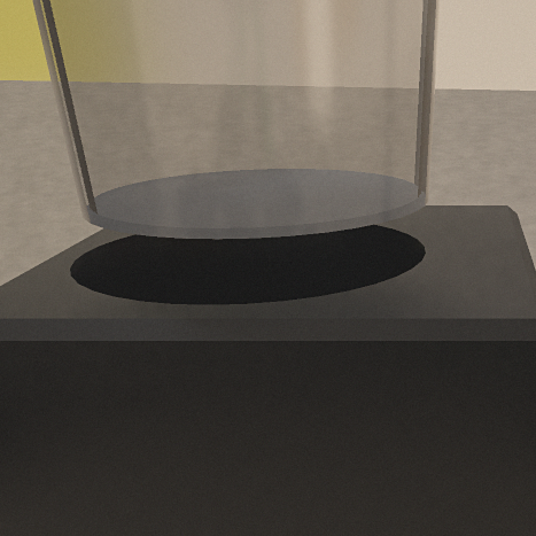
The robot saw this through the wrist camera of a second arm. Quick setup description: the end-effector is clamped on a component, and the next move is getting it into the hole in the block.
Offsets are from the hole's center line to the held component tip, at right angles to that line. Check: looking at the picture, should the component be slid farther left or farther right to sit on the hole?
Farther left

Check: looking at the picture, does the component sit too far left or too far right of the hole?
Too far right

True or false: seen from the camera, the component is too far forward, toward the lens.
True
